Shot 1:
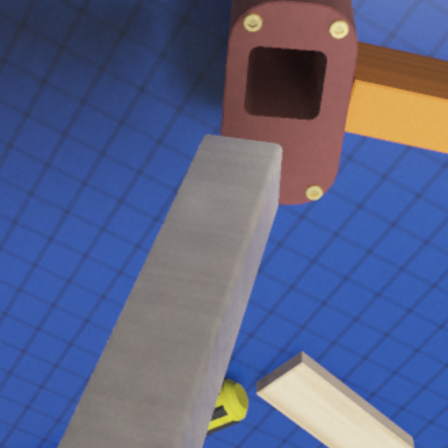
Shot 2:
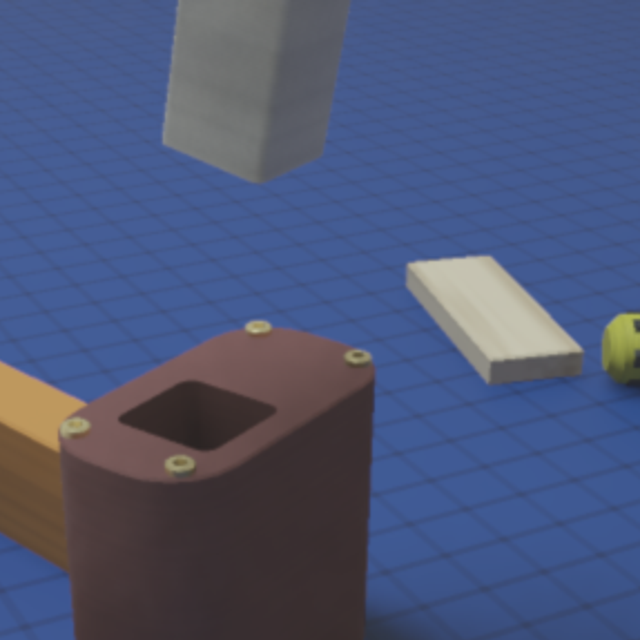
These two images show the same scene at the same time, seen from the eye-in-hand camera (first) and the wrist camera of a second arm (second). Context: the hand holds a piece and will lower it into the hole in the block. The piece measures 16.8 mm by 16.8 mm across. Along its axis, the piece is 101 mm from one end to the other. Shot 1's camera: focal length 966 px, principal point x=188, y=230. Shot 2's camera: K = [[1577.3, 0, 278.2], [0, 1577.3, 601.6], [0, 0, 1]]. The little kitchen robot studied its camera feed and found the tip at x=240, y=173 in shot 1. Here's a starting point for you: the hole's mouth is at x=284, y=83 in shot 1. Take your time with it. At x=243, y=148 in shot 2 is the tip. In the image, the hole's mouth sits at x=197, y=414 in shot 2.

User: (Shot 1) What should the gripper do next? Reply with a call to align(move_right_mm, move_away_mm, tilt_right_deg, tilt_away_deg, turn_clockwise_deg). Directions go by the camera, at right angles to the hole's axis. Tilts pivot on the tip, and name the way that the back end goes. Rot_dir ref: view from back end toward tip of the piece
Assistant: align(9.6, 1.2, 10, 0, 3)

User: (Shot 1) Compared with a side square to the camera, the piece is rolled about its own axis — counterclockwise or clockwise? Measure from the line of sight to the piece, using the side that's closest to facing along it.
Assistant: Counterclockwise
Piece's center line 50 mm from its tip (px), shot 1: x=181, y=327
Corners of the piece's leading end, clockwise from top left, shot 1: x=202, y=133, x=282, y=144, x=277, y=211, x=201, y=200
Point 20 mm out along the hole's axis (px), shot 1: x=285, y=123
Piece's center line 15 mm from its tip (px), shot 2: x=259, y=39
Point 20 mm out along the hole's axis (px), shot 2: x=194, y=293
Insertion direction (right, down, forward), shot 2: [0.00, 0.84, 0.55]
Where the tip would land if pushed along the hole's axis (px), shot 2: x=245, y=432
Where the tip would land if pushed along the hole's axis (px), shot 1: x=246, y=79

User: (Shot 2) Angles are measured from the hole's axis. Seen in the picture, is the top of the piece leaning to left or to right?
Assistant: right

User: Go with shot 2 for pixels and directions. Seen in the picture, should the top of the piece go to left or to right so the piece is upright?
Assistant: left
